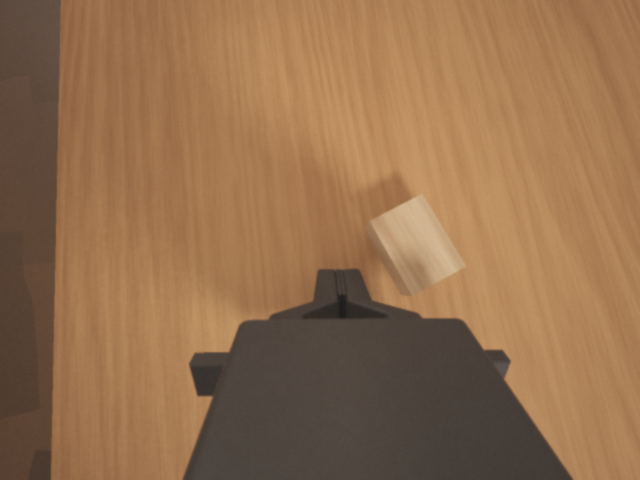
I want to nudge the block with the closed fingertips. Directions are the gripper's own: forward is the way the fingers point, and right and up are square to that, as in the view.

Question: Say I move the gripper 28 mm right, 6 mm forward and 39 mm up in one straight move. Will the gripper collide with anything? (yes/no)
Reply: yes

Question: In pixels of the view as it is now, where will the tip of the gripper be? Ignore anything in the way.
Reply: [396, 210]

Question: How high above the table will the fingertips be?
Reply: 24 mm

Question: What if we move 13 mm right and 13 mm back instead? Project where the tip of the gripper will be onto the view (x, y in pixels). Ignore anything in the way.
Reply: [366, 299]

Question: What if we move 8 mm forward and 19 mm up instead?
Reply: [338, 246]
